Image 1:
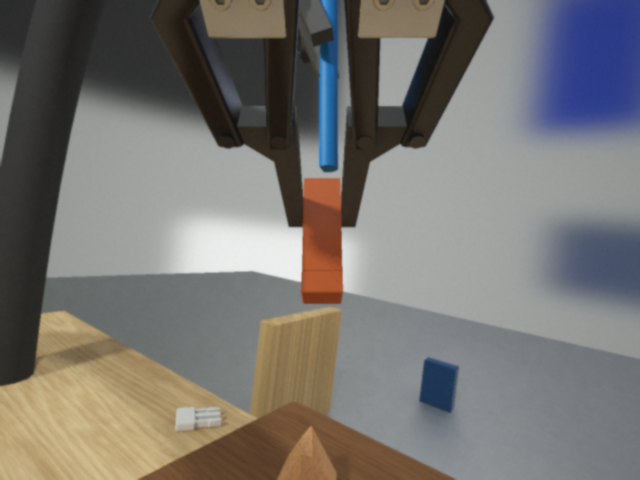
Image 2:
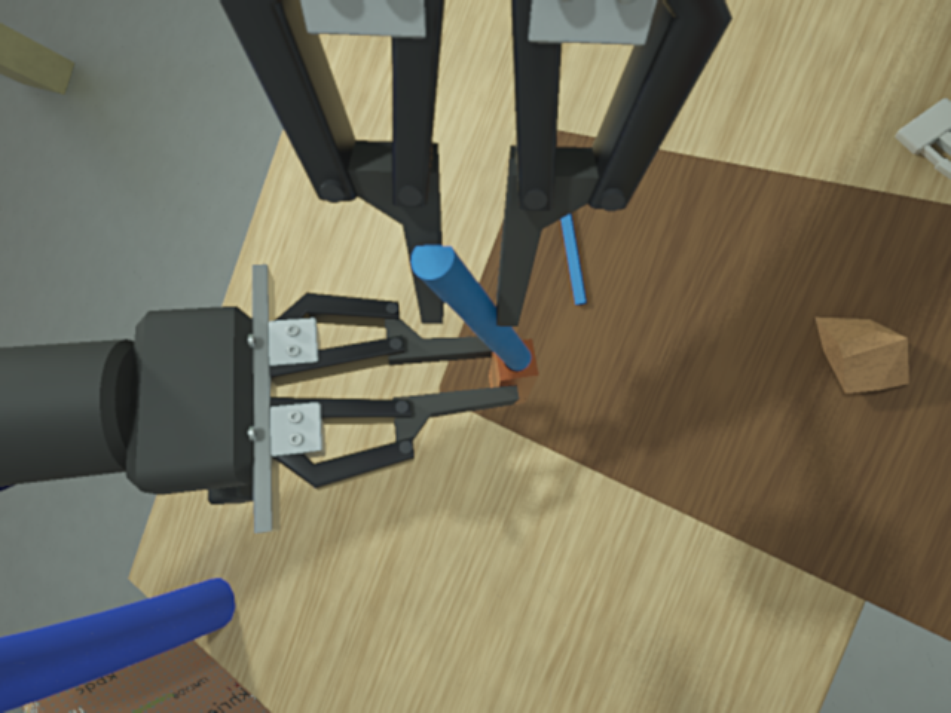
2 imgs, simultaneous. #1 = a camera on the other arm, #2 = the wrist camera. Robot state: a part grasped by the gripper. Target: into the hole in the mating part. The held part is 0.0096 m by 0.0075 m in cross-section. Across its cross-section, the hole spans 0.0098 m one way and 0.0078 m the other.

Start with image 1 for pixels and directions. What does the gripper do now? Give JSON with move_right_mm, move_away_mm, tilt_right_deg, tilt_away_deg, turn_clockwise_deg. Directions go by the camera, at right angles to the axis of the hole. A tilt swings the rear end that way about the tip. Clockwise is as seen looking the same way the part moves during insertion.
{"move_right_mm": -2.4, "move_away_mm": 0.6, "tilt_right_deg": 0, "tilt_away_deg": 18, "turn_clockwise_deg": -15}
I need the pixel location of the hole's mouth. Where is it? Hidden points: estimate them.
(322, 188)
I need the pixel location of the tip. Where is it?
(327, 168)
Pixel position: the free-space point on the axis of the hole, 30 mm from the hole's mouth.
(322, 134)
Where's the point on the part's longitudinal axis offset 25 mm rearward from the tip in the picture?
(327, 115)
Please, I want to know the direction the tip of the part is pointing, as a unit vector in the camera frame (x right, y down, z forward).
[-0.01, 0.99, -0.16]
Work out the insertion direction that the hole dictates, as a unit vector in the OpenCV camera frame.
[0.00, 0.89, -0.45]
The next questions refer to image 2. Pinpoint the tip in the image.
(518, 357)
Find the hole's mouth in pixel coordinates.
(516, 359)
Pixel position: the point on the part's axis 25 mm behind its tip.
(502, 339)
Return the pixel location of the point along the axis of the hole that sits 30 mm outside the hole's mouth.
(524, 332)
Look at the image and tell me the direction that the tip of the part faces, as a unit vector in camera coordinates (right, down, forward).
[0.27, 0.26, 0.93]
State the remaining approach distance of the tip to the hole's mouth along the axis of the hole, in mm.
9.7 mm
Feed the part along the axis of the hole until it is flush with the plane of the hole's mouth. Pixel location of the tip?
(515, 365)
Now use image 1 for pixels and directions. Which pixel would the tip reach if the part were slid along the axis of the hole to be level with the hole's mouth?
(327, 187)
